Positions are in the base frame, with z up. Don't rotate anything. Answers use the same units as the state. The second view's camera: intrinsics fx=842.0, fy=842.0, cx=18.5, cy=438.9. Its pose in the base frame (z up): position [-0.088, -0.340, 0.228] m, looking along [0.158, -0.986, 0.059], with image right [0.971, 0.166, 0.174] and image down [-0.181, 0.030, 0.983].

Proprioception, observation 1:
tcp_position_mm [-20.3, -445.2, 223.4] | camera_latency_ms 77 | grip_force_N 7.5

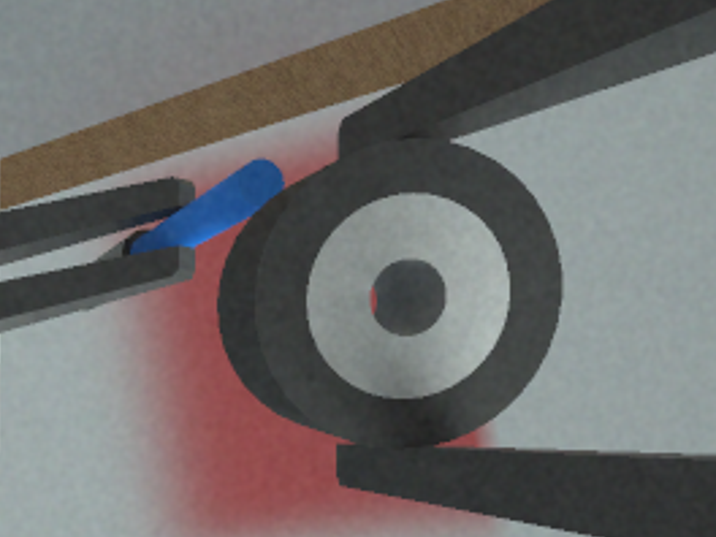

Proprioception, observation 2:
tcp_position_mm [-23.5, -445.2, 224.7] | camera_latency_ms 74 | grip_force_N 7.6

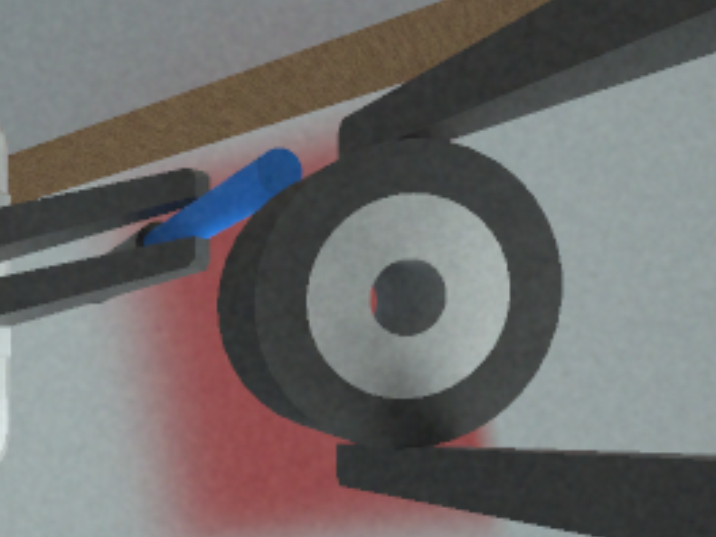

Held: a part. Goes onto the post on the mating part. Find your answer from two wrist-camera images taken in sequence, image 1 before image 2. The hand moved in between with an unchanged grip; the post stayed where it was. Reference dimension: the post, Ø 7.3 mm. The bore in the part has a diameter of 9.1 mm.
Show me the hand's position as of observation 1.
[-20.3, -445.2, 223.4]
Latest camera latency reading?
74 ms
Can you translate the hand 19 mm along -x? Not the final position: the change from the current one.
[-19.0, 0.0, 0.0]
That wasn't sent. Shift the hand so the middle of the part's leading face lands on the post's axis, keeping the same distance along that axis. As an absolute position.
[-24.8, -445.3, 203.3]
